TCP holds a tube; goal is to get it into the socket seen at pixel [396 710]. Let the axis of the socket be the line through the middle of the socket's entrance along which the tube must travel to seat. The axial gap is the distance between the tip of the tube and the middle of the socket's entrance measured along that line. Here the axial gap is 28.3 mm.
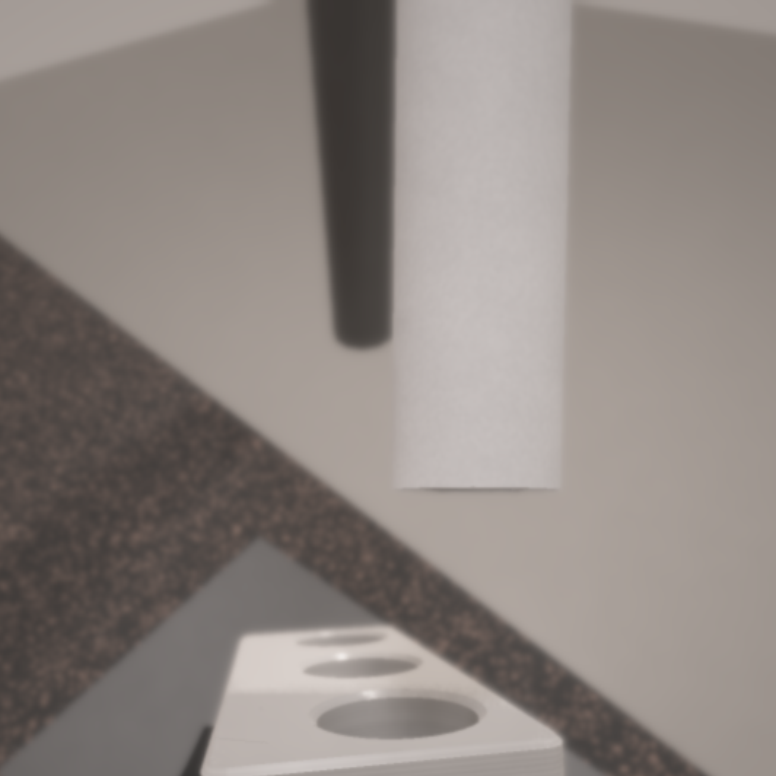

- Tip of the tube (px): (473, 490)
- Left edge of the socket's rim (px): (317, 711)
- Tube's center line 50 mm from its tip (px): (480, 82)
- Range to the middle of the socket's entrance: 8.3 cm
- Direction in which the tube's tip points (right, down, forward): [-0.01, 1.00, 0.04]
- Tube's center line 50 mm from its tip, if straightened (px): (454, 99)
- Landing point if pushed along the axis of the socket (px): (484, 714)
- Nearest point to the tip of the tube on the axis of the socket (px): (386, 496)

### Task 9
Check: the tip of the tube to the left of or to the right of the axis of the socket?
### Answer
Right

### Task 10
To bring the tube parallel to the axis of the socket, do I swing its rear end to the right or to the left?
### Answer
Left

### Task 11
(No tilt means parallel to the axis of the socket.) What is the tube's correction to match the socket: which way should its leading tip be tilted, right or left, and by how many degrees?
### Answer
Right, 4 degrees

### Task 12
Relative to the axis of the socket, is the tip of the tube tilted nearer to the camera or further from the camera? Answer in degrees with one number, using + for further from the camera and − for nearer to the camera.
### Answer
3

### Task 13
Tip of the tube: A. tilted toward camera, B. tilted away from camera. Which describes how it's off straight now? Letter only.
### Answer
B

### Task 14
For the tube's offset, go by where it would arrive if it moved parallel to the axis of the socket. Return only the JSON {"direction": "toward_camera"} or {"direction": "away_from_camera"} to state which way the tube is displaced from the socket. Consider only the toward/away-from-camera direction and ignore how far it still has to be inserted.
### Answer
{"direction": "toward_camera"}

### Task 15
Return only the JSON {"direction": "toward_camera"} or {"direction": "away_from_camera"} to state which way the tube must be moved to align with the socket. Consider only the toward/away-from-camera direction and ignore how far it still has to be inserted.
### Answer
{"direction": "away_from_camera"}
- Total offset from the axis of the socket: 11.5 mm
